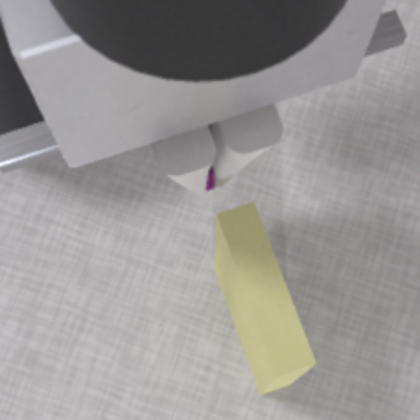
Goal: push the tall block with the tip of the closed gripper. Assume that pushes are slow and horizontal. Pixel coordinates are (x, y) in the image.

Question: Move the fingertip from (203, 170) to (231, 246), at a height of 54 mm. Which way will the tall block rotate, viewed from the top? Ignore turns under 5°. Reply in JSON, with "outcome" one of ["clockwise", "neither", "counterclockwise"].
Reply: {"outcome": "neither"}
